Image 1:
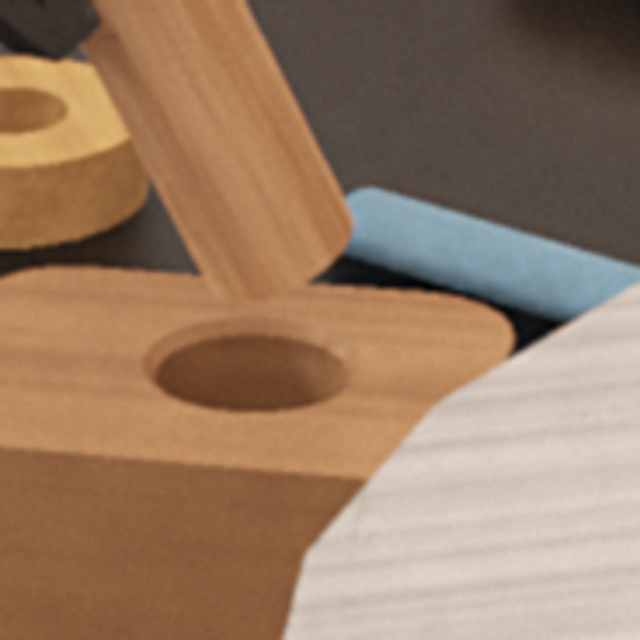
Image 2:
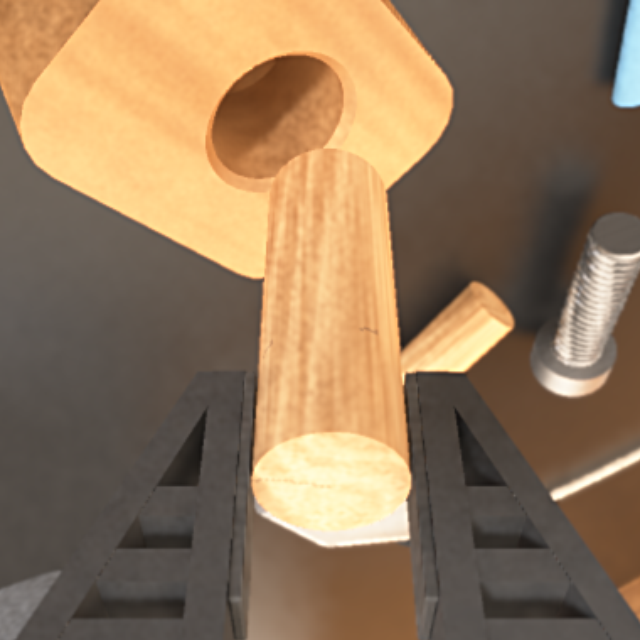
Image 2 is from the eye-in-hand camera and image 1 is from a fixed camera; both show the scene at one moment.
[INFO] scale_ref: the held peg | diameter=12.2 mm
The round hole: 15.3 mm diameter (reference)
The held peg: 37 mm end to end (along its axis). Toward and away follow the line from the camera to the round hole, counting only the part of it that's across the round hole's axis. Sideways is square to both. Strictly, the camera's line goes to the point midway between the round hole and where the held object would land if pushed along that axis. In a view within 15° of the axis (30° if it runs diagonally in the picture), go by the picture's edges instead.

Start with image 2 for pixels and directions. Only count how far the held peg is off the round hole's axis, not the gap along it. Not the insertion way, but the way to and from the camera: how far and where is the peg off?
2 mm too far from the camera

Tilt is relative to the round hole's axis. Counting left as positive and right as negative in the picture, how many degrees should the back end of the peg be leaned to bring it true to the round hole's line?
-17°

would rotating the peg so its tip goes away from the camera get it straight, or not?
no

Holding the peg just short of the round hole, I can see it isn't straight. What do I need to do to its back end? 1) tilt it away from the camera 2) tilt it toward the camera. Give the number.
1

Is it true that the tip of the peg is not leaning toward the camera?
Yes
